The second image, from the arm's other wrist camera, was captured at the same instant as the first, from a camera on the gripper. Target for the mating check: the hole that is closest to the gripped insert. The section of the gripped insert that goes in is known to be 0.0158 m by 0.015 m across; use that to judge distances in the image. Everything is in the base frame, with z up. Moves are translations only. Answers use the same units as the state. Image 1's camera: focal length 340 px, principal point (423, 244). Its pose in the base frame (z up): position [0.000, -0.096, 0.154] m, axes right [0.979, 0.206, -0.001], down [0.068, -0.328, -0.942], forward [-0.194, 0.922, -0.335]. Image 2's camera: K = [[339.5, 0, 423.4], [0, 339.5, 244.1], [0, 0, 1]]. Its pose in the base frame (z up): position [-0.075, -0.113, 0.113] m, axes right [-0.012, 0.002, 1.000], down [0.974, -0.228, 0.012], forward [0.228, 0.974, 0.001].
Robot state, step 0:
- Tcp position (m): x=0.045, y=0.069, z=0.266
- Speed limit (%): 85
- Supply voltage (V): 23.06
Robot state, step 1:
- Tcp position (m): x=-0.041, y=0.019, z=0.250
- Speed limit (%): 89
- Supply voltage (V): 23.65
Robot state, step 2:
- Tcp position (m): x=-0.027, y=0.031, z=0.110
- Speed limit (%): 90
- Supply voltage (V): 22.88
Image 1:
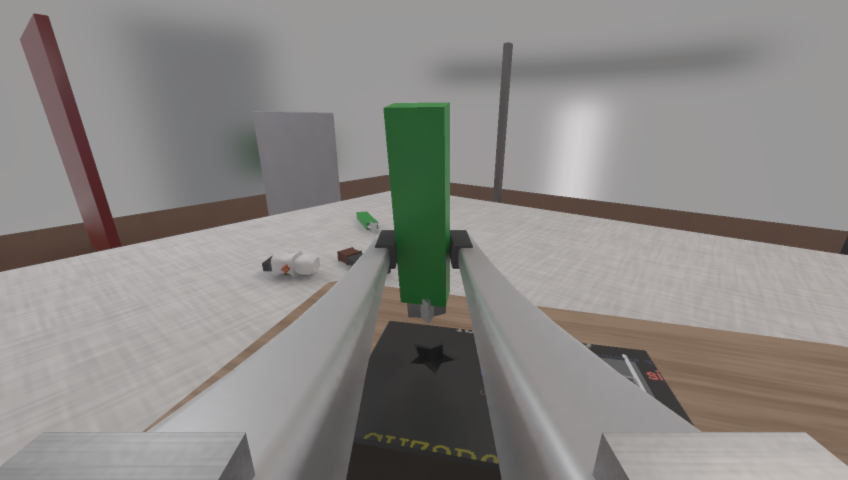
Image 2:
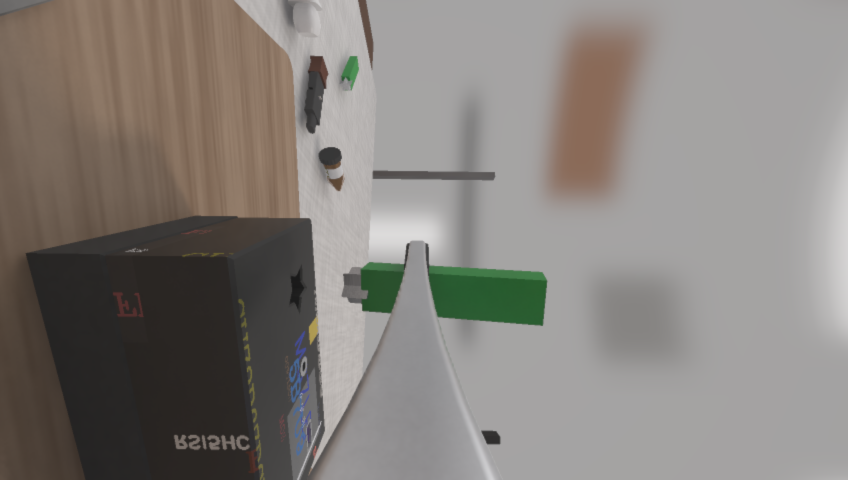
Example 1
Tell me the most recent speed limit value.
90%
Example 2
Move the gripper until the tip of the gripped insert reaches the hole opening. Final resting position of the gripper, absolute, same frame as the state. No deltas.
x=-0.025, y=0.031, z=0.088
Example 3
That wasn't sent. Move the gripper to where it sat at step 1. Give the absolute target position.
x=-0.041, y=0.019, z=0.250
